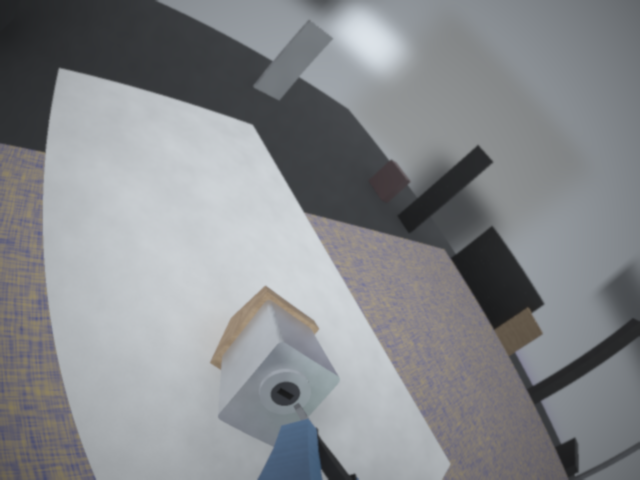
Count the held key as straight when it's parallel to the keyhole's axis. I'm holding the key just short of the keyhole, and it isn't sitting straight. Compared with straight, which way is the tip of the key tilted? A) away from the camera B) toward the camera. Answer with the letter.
A
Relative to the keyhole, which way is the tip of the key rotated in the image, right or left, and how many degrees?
Left, 6 degrees
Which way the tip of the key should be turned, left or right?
It should be turned to the right.
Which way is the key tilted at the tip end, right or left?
Left
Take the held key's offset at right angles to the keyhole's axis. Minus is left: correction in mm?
-3.3 mm
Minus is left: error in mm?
3.3 mm
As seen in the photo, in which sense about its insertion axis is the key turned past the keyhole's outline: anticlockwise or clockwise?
clockwise
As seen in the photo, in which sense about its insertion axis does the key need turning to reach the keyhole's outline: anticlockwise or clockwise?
anticlockwise
